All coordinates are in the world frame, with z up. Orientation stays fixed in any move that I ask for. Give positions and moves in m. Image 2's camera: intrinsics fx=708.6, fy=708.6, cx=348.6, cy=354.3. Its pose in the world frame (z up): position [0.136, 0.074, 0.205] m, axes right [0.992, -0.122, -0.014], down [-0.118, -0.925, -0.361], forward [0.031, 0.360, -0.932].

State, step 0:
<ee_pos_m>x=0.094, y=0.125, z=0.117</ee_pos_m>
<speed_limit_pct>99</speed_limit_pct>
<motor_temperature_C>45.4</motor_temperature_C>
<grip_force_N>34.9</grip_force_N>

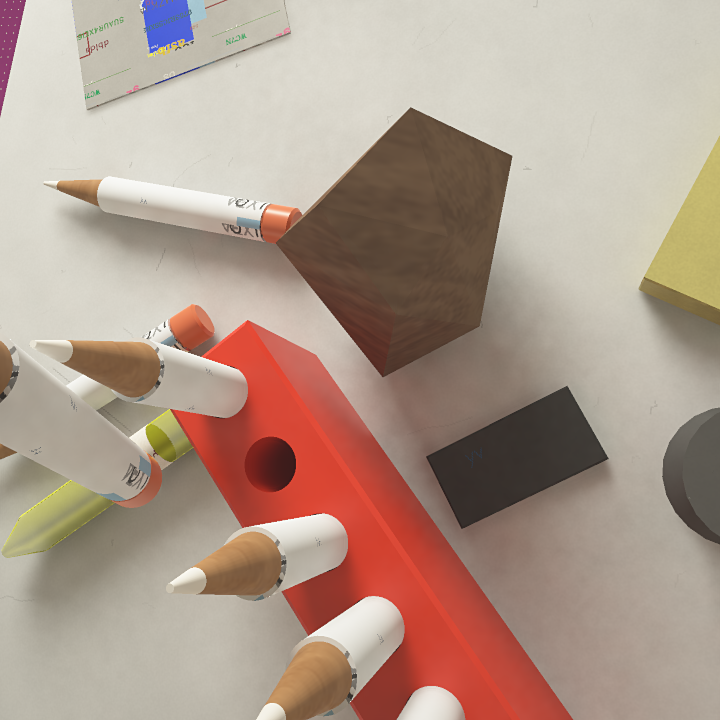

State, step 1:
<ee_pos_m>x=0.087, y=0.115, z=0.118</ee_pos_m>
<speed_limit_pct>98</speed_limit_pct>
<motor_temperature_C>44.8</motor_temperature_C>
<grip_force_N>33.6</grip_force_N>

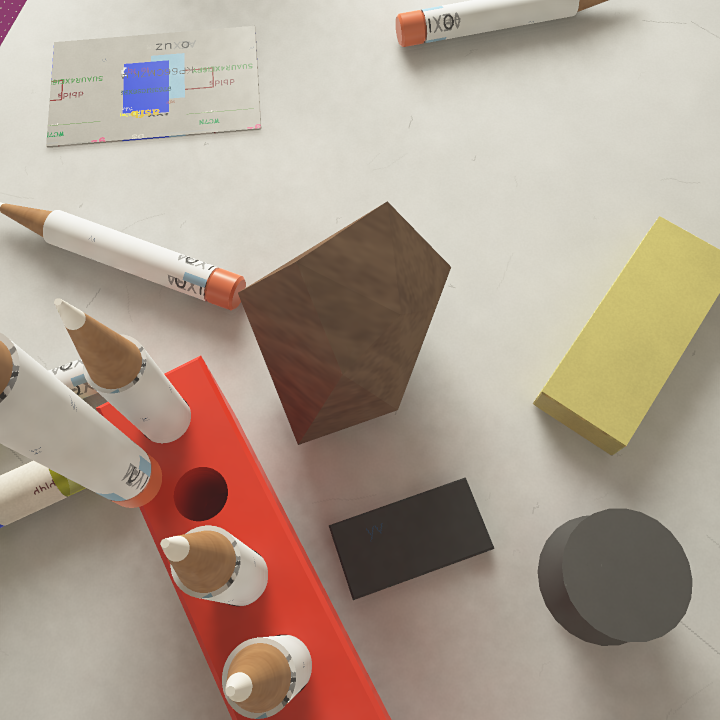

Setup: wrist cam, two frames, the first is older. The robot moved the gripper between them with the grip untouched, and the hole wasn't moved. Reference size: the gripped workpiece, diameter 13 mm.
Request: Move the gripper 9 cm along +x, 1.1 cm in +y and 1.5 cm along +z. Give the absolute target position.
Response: x=0.177, y=0.126, z=0.133
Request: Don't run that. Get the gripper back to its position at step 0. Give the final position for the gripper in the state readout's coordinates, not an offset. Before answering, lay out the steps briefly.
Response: Now at x=0.087, y=0.115, z=0.118
Move by x=0.007, y=0.010, z=-0.001
x: 0.087 + 0.007 = 0.094
y: 0.115 + 0.010 = 0.125
z: 0.118 - 0.001 = 0.117
Answer: x=0.094, y=0.125, z=0.117
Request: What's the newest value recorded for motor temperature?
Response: 44.8 C
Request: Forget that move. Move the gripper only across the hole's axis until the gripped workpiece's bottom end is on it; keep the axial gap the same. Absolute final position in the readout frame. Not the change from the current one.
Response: x=0.100, y=0.112, z=0.118
